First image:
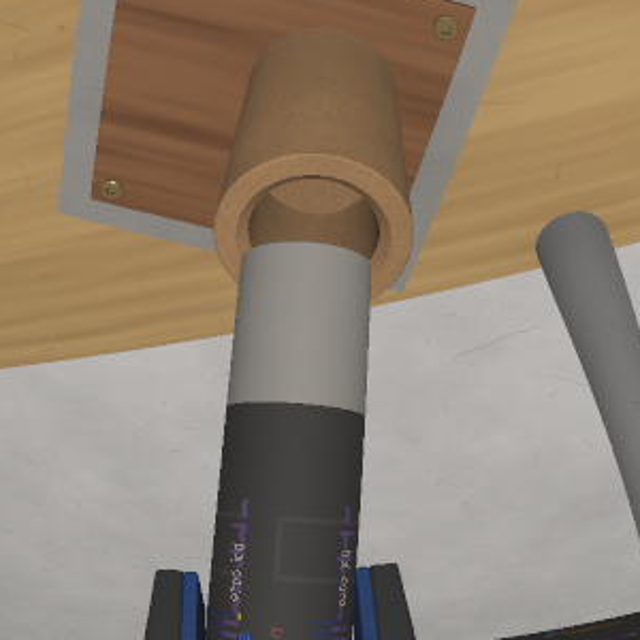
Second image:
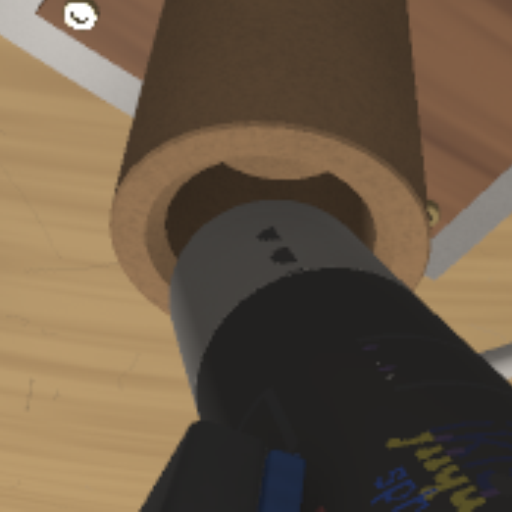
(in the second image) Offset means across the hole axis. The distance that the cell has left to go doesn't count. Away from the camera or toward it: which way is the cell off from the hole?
away
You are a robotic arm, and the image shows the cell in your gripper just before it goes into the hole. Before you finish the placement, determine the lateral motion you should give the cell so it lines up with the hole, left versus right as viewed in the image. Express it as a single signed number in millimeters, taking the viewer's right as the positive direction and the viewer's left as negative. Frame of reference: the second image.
-0.7 mm
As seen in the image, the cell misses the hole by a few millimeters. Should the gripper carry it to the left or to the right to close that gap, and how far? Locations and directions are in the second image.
To the left, 0.7 mm
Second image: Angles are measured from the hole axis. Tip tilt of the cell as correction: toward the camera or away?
As correction, the tip should be tilted 30° toward the camera.
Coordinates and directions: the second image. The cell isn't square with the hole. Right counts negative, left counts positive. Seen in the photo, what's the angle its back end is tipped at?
-11°
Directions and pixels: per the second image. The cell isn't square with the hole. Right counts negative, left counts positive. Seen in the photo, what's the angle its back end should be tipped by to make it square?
11°
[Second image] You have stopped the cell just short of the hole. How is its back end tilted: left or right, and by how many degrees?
Right, 11°
